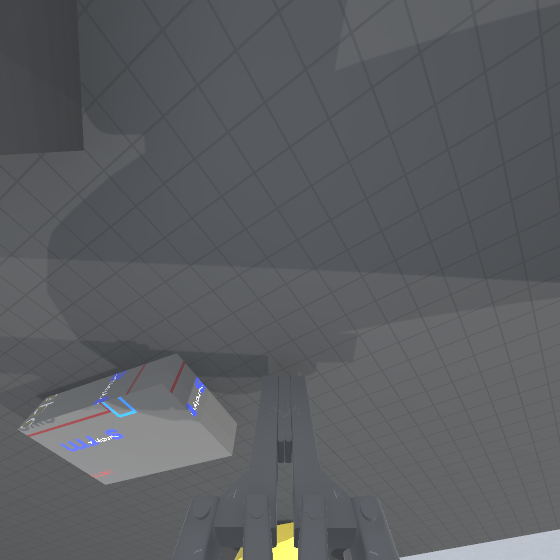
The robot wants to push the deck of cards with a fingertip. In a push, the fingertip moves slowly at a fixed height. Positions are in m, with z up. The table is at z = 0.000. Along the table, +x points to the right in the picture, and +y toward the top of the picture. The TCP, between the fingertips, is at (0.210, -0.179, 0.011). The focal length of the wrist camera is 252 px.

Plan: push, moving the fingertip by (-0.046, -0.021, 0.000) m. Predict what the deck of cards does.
It slides along with almost no turn.

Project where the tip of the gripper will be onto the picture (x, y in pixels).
(189, 414)

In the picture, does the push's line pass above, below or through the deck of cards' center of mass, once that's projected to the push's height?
Through it
